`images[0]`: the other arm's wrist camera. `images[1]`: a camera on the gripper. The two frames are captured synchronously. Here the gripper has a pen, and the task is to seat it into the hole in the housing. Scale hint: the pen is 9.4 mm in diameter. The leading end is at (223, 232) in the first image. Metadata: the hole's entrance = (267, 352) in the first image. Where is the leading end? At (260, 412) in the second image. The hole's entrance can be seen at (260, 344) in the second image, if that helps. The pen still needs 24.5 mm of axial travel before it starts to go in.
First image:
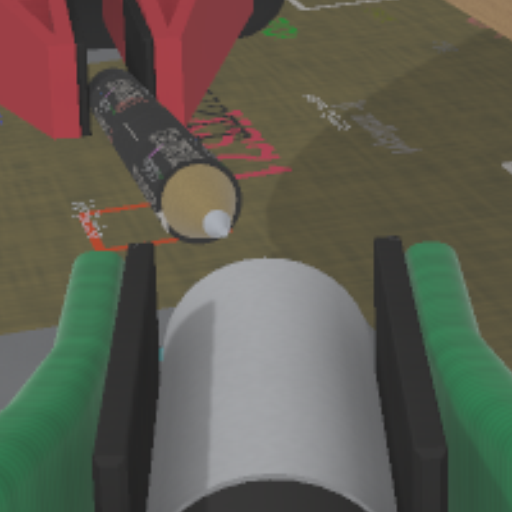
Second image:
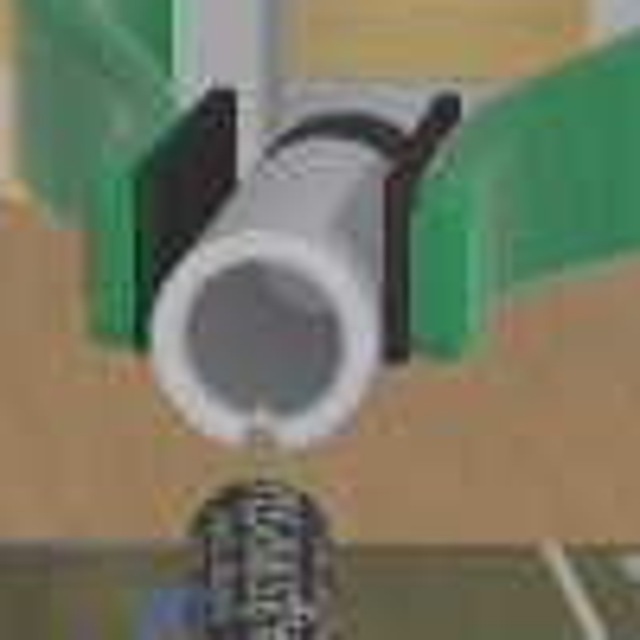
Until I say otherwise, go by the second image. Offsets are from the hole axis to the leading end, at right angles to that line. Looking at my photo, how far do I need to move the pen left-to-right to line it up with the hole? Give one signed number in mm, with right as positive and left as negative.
-3.9 mm

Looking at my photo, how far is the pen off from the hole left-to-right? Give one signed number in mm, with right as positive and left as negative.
+3.9 mm

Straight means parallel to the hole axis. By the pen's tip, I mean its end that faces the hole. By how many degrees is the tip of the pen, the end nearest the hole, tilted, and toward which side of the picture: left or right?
9° to the left

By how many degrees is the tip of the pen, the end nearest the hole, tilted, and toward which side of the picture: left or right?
9° to the left

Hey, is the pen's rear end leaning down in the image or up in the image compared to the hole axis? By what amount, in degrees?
11° down

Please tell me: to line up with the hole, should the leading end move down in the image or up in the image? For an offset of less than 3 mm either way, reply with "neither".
neither

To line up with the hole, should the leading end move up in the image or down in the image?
Down
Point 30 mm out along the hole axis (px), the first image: (263, 224)
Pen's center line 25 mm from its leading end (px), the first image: (192, 193)
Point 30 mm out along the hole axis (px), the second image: (192, 450)
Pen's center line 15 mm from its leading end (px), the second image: (260, 511)
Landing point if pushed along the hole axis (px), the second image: (311, 328)
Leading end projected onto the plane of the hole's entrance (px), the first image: (220, 337)
